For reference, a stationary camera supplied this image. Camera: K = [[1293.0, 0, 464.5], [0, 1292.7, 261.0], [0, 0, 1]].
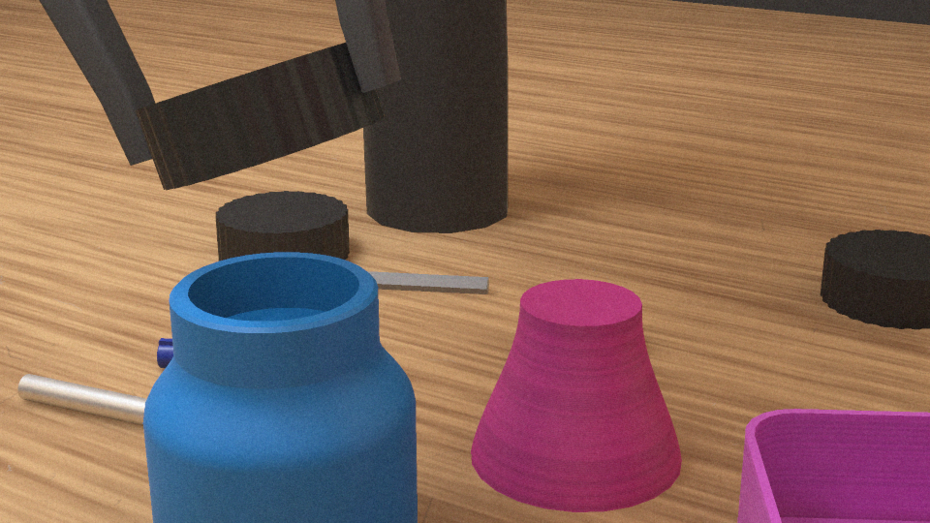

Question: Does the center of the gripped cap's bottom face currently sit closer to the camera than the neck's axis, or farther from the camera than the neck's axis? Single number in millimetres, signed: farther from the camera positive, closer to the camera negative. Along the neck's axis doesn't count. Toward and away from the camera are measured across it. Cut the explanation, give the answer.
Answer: 4.5

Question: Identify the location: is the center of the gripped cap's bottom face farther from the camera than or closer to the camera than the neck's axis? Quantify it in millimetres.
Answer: 4.5 mm farther

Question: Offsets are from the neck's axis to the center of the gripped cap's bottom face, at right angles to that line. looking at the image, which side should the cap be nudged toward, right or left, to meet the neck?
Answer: left

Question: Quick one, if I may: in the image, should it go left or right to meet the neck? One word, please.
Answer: left

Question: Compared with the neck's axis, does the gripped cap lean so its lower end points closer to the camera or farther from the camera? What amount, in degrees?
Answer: 13.1 degrees closer

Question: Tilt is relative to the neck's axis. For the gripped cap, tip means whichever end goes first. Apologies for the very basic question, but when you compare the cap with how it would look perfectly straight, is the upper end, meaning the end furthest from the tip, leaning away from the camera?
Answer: Yes

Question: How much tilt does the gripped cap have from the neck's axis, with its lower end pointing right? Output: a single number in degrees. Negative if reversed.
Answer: 15.8

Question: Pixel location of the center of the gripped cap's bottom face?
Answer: [275, 152]

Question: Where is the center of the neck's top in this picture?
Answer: [274, 287]

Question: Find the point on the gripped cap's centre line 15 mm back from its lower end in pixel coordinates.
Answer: [256, 97]

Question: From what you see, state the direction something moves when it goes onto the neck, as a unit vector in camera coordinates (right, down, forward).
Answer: [0.00, 0.93, 0.36]

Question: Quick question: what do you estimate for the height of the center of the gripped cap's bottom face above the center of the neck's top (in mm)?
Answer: 35.6

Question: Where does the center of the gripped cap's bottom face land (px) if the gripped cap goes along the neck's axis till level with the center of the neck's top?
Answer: [282, 280]

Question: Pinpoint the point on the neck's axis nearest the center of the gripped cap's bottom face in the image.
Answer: [266, 157]
